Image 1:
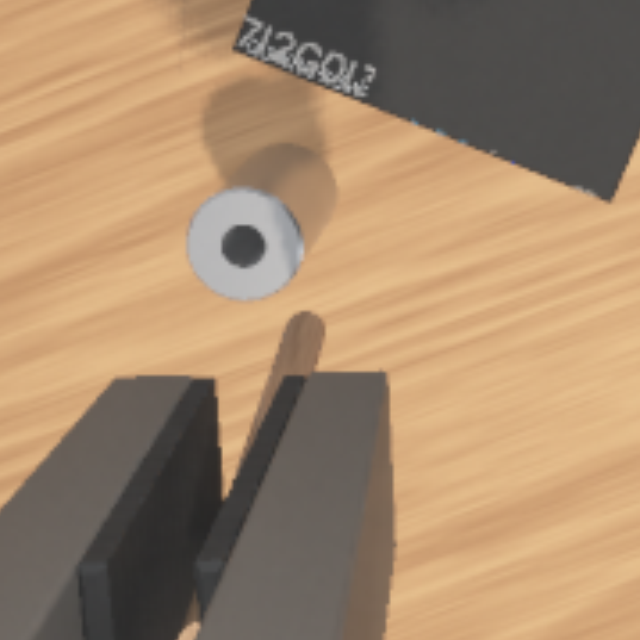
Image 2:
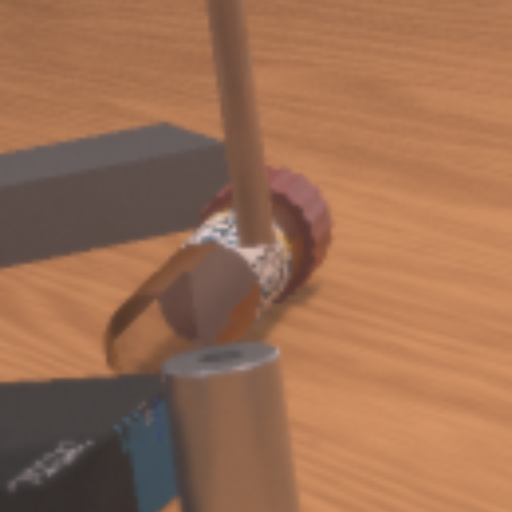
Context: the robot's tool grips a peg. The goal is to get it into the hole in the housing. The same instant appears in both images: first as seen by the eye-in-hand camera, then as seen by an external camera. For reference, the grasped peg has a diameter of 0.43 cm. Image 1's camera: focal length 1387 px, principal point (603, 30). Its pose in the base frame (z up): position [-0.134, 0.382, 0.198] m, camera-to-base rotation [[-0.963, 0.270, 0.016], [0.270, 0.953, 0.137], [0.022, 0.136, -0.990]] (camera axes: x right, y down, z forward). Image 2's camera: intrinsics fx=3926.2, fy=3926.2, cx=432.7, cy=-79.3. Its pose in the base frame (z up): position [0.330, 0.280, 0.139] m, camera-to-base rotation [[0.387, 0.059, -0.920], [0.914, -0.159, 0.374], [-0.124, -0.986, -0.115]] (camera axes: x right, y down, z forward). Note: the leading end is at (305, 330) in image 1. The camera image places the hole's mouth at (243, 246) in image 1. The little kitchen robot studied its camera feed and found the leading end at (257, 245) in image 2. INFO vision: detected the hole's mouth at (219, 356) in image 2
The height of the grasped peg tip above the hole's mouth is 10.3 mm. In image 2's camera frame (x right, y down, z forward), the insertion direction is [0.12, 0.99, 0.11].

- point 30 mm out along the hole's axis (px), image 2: (185, 96)
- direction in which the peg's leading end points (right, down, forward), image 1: [-0.11, -0.14, 0.98]
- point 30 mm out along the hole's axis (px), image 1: (168, 339)
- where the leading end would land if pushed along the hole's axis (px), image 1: (322, 299)
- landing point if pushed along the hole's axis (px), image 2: (269, 332)
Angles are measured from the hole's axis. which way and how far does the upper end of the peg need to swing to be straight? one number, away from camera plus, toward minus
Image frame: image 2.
-5°
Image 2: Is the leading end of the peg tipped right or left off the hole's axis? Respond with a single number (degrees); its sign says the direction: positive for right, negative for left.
0
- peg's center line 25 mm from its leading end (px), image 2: (228, 30)
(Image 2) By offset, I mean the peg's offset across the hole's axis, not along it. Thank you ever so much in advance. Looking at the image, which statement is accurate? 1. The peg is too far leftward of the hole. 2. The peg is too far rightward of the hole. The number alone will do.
2
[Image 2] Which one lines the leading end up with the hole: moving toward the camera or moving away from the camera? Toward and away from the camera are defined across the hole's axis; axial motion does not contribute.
toward
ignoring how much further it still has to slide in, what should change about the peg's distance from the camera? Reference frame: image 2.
make it closer
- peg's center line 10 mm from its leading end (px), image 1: (295, 364)
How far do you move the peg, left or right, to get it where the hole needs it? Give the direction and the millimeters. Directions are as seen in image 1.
8.9 mm left
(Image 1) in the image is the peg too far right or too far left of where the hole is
too far right
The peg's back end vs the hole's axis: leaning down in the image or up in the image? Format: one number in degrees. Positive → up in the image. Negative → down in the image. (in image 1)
0
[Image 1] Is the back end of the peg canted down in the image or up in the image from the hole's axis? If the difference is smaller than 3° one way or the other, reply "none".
none
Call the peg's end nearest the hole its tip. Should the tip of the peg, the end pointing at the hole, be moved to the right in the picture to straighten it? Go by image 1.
Yes
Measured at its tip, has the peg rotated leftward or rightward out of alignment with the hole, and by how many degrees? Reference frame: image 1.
Leftward, 5°
